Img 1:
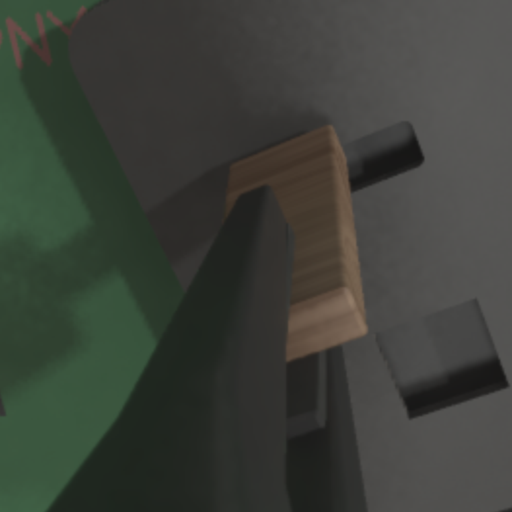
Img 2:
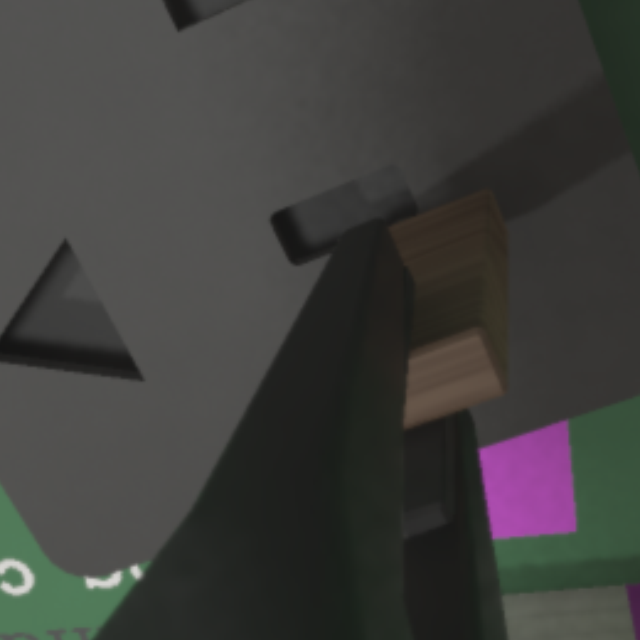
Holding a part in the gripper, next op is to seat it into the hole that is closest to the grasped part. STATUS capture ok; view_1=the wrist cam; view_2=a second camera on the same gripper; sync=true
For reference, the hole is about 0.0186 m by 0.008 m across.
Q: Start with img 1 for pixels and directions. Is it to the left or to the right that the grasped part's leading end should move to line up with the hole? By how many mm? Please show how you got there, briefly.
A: Tip at (287, 162), hole at (362, 163)
Gap along the axis ≈ 3.6 mm
Pushed straight in, it lands at (288, 155)
Its miss has a component of 74.4 px to the left
Scale that way ≈ 6.24 px/mm
Offset = 74.4 / 6.24 = 11.9 mm
=> right, 11.9 mm
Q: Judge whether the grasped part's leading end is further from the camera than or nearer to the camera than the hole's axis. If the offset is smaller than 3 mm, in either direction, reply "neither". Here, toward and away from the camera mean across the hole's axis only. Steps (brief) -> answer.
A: Img 1: tip at (287, 162), hole at (362, 163)
Img 2: tip at (435, 235), hole at (343, 216)
Let g be the gap along the axis, d the offset away from img 1's camera, and s the offset to the right in img 1
s ≈ -11.9 mm
In img 1 it looks -1.5 mm out along the axis: 0.3 g + 0.95 d + 0.11 s = -1.5
In img 2 it looks -0.5 mm out along the axis: 0.33 g - 0.91 d + 0.25 s = -0.5
Solving: g = 3.7 mm, d = -1.4 mm
=> neither
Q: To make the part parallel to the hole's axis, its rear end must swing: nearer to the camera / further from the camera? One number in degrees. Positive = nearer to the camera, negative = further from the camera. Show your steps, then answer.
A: If it were straight, the part would be seen about 18° from end-on
It's seen about 22° from end-on
Its rear end leans 22 - 18 = 4° further from the camera, so its tip points nearer to the camera
=> 4
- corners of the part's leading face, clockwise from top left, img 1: (233, 165), (329, 126), (342, 158), (247, 196)
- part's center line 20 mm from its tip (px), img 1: (287, 215)
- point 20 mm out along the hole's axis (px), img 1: (367, 205)
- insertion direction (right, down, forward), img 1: [0.08, -0.45, 0.89]
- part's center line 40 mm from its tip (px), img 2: (414, 344)
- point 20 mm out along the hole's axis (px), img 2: (329, 272)
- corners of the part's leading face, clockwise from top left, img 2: (367, 238), (487, 191), (504, 233), (385, 278)
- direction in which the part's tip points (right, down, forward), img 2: [0.12, -0.39, 0.91]
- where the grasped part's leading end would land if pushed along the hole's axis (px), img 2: (436, 226)
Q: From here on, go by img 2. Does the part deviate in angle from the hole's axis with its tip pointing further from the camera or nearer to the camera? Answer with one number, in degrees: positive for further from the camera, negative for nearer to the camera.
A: 4
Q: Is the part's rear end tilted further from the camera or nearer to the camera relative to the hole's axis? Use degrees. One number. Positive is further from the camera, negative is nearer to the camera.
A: -4
